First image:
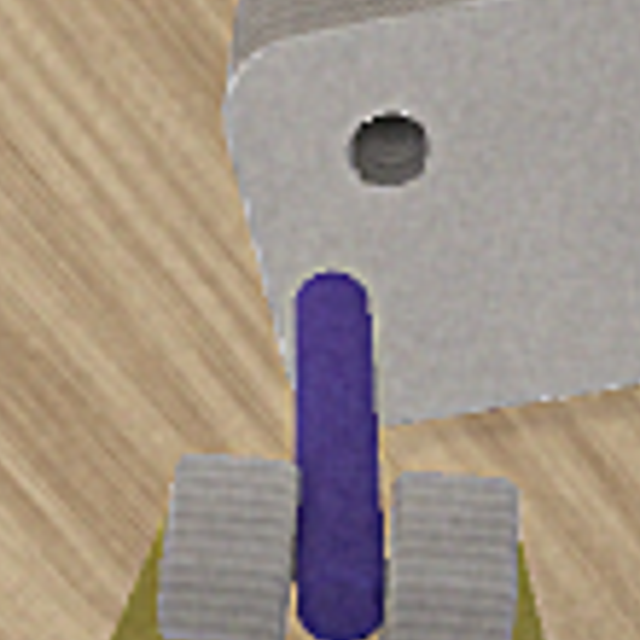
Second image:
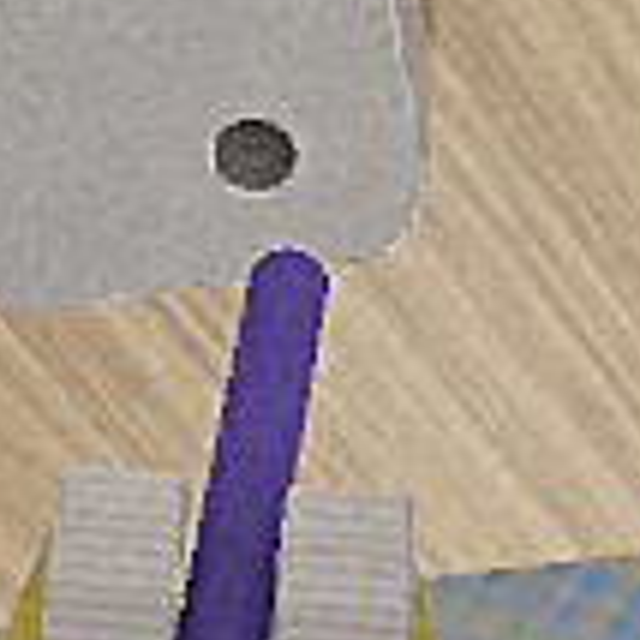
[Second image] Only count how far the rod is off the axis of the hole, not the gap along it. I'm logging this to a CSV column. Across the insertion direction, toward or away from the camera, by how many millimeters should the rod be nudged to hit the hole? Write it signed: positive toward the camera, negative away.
-3
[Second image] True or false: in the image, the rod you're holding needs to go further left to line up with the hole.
True
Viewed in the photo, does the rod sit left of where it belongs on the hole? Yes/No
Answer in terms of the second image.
No
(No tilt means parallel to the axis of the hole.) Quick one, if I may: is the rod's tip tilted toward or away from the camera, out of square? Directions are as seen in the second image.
Toward
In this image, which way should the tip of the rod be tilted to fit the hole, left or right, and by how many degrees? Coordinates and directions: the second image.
Left, 2 degrees
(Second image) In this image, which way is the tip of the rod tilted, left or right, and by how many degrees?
Right, 2 degrees
